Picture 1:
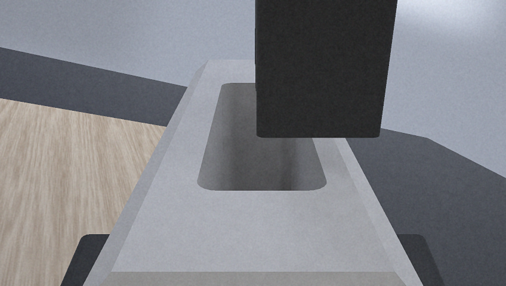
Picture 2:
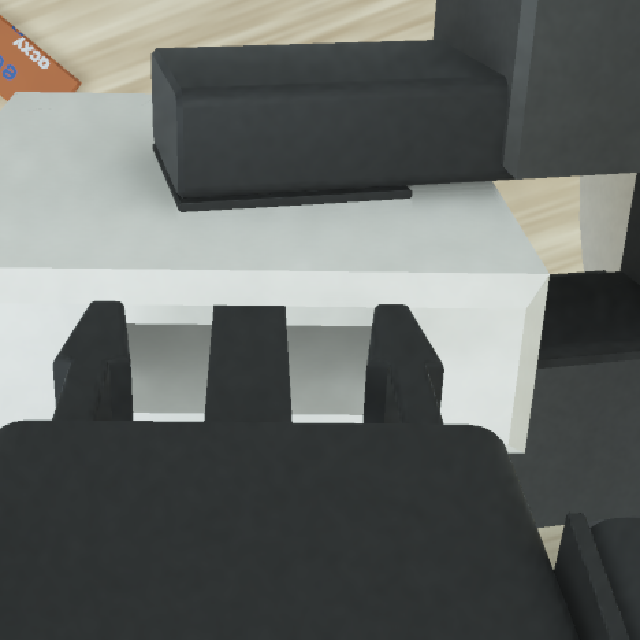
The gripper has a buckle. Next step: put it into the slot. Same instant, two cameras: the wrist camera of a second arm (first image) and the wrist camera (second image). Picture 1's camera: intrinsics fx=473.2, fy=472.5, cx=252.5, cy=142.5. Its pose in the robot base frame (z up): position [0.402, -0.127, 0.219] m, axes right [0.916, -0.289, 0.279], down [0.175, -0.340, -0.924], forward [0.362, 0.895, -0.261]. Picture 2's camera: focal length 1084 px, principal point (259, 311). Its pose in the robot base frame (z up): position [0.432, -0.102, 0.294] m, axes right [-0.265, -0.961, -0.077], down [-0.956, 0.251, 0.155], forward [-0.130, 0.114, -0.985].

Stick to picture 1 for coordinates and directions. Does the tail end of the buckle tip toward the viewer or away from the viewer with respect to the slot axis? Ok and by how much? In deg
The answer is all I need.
0°

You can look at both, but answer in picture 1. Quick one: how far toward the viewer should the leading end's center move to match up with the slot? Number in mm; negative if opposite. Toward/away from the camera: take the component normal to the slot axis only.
0

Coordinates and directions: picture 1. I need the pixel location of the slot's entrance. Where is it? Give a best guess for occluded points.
(259, 119)

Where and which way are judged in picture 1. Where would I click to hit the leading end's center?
(300, 88)

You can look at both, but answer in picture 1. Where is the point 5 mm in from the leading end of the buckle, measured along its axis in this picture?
(302, 27)

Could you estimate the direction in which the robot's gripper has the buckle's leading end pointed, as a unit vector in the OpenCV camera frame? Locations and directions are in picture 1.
[0.00, 0.93, 0.36]

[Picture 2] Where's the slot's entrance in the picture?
(249, 370)

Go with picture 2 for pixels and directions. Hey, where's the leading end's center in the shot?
(249, 347)

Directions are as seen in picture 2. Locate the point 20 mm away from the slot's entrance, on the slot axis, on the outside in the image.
(247, 522)

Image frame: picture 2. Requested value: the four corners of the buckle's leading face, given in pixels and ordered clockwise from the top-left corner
(88, 300), (410, 304), (402, 392), (93, 389)

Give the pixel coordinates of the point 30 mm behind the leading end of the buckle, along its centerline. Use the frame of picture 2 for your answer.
(246, 619)

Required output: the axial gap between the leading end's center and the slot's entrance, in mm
3 mm

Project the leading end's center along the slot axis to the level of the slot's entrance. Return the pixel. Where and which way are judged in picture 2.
(249, 331)

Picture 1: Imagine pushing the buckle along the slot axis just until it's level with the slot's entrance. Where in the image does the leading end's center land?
(299, 119)
